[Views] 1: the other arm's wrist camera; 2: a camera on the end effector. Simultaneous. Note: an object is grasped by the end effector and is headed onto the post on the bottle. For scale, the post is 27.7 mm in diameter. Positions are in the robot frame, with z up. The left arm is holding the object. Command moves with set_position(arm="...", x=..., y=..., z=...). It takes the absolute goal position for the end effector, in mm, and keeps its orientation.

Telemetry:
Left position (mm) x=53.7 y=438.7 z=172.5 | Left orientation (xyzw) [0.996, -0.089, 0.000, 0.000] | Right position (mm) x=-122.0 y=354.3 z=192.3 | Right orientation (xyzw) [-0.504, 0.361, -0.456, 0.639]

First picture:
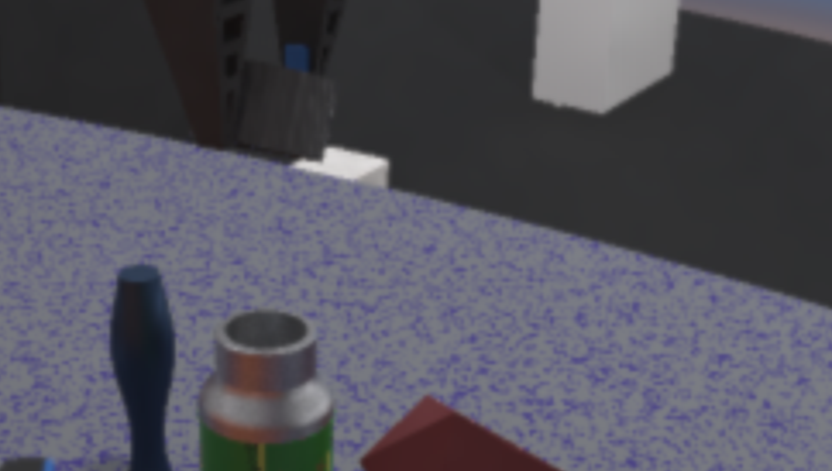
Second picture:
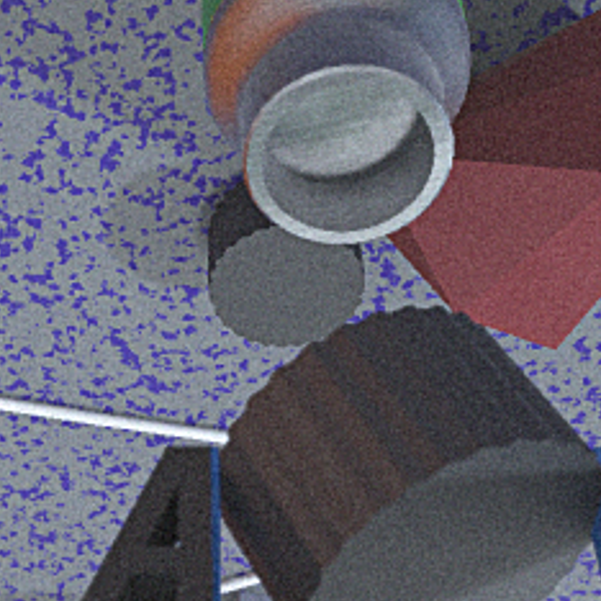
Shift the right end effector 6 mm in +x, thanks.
set_position(arm="right", x=-116.0, y=354.3, z=192.3)
